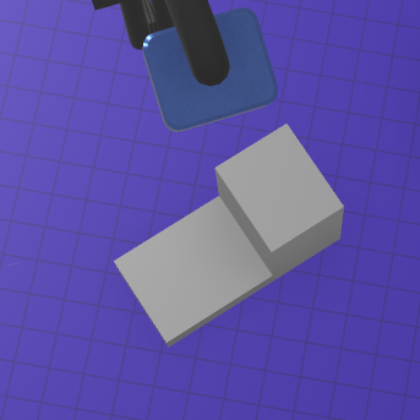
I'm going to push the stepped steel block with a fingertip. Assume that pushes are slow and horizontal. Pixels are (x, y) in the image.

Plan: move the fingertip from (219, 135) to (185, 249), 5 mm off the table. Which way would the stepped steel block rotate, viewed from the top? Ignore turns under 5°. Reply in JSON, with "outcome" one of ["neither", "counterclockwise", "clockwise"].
{"outcome": "counterclockwise"}
